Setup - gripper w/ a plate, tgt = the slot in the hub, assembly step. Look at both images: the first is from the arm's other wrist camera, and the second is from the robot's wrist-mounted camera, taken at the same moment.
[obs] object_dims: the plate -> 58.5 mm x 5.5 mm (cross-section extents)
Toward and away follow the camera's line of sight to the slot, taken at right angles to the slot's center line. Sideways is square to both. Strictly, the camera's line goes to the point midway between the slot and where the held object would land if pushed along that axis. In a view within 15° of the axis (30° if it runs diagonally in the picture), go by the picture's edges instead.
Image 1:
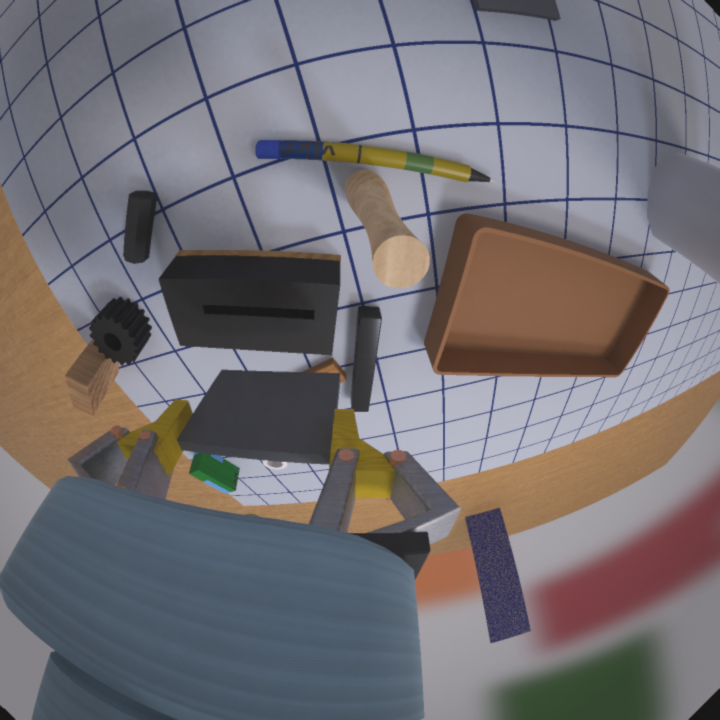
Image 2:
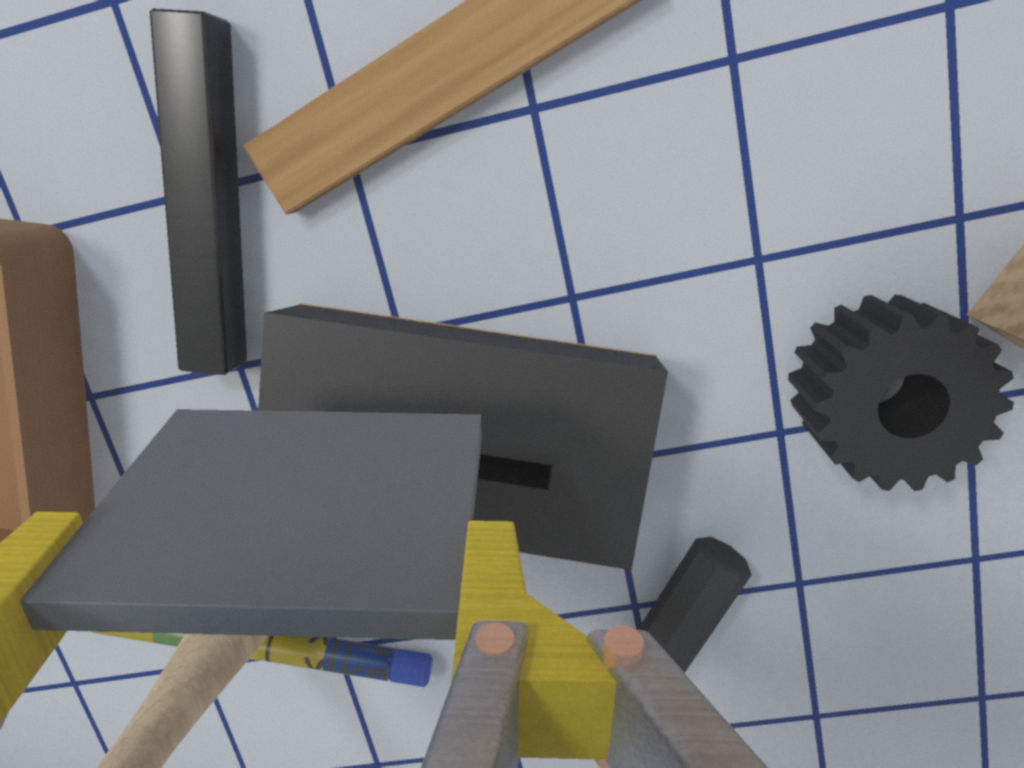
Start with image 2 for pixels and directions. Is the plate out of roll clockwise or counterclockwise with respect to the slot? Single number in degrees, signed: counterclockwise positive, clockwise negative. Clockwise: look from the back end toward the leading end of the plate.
6

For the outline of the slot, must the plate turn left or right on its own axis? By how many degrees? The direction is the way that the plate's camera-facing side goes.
6° right

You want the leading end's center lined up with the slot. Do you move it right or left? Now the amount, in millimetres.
13 mm right

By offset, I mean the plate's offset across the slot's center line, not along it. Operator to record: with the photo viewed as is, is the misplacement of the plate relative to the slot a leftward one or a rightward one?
Leftward

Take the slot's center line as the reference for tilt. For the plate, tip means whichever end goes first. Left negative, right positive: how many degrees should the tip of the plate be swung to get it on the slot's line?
3°

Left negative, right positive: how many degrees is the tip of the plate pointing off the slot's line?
-3°

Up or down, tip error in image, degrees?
Up 18°

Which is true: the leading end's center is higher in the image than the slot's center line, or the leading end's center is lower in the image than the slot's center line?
higher

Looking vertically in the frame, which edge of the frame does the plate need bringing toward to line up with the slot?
The bottom edge

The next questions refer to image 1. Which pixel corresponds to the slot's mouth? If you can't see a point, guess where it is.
(256, 312)

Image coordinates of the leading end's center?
(278, 376)

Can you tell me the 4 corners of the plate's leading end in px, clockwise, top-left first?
(221, 369), (340, 372), (340, 382), (224, 378)

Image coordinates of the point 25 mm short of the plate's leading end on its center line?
(265, 409)

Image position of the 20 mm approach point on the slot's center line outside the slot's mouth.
(248, 339)

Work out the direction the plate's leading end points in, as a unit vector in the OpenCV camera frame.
[0.02, -0.48, 0.88]

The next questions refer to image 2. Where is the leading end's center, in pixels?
(330, 423)

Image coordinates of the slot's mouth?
(425, 458)

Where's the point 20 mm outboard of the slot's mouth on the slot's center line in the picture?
(407, 486)

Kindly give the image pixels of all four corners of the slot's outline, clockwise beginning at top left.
(304, 427), (551, 465), (547, 490), (302, 452)

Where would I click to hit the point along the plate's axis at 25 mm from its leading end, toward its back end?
(294, 504)

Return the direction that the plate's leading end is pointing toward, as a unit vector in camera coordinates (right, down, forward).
[0.02, -0.48, 0.88]

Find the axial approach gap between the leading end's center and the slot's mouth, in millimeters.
29

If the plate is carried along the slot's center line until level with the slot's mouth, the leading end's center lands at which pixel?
(370, 392)

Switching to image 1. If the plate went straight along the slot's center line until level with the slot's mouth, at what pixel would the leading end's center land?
(285, 333)
